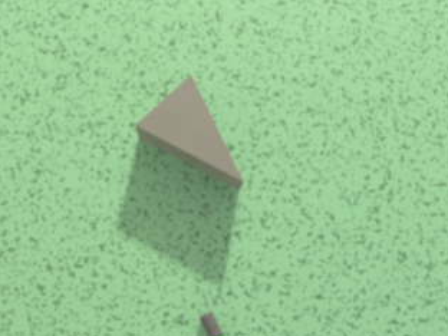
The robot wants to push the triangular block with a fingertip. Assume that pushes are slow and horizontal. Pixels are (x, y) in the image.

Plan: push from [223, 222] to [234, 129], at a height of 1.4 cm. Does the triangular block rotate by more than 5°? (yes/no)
yes
